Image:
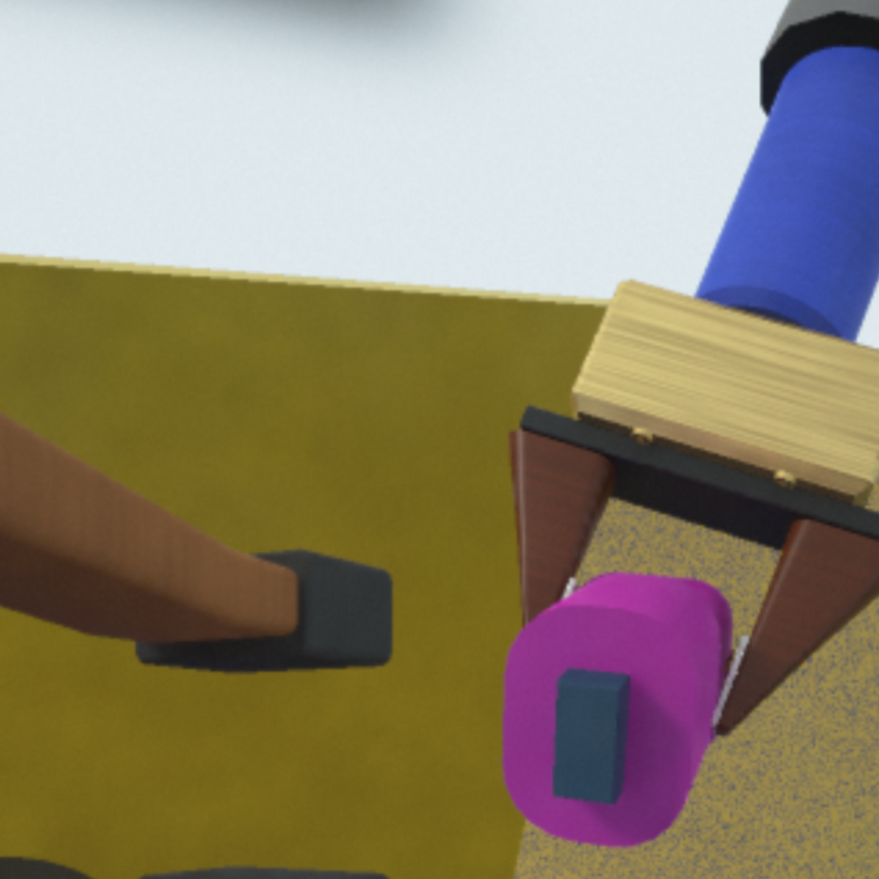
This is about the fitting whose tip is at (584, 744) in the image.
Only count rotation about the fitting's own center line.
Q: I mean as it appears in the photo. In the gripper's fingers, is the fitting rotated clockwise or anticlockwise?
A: Anticlockwise
